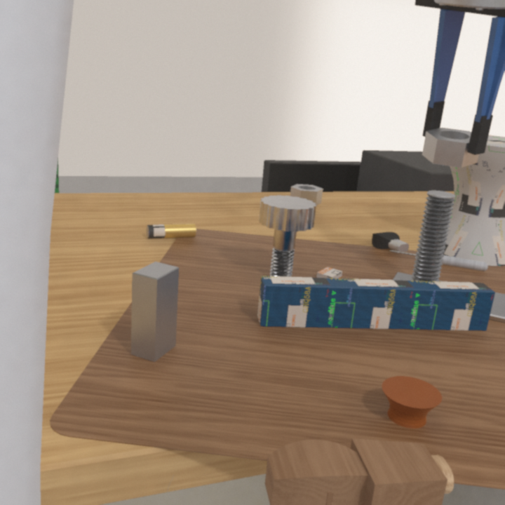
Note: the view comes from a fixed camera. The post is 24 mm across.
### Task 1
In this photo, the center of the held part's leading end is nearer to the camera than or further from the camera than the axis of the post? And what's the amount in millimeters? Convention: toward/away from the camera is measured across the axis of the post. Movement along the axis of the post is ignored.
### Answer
Unclear from this view: somewhere between 4.0 mm nearer and 15.0 mm further. I'd look again from closer, or from another side.

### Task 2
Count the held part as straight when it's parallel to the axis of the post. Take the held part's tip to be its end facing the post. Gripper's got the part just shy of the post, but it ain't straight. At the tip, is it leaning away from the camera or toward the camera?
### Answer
Away

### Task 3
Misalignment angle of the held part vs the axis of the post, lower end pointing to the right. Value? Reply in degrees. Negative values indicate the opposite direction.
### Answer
-1

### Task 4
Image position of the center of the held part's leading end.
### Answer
(449, 158)

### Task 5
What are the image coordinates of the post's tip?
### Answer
(441, 193)

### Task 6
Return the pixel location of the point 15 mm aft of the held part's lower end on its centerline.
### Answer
(452, 141)

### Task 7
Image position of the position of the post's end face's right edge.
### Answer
(454, 195)

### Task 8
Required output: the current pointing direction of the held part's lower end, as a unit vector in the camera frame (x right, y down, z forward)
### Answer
[-0.04, 0.88, 0.47]

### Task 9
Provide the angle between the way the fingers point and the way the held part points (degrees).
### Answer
0

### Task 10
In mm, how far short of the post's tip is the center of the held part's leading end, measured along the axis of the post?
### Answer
29.2 mm

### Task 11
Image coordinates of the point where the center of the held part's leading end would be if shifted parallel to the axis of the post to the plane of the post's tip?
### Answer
(442, 193)
